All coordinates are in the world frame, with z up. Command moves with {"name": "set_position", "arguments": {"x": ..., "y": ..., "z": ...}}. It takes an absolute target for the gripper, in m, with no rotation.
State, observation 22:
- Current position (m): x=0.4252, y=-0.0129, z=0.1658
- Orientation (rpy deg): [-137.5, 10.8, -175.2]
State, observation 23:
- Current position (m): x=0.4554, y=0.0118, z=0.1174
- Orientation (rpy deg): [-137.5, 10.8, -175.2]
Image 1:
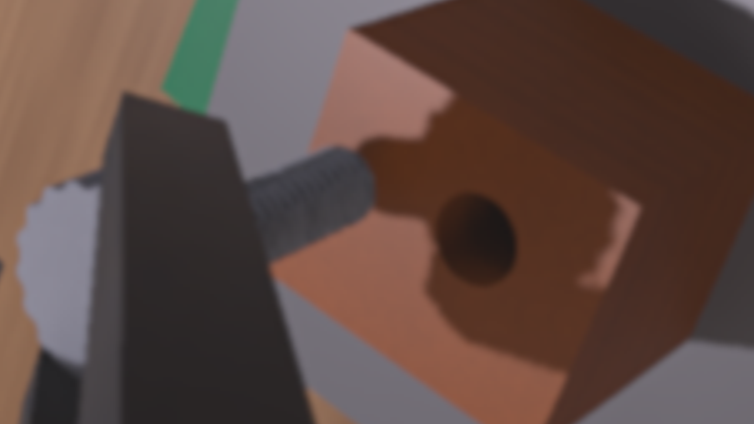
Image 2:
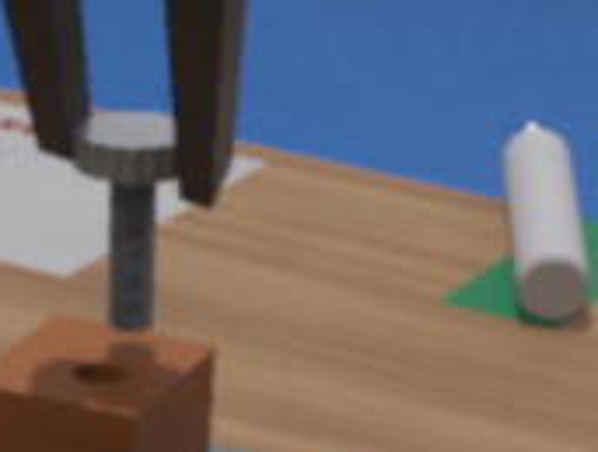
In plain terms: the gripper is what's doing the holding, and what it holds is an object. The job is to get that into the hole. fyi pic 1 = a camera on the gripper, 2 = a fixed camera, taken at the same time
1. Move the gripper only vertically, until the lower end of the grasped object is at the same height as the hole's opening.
{"name": "set_position", "arguments": {"x": 0.4554, "y": 0.0118, "z": 0.1147}}

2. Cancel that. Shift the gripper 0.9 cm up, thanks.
{"name": "set_position", "arguments": {"x": 0.4554, "y": 0.0118, "z": 0.1264}}
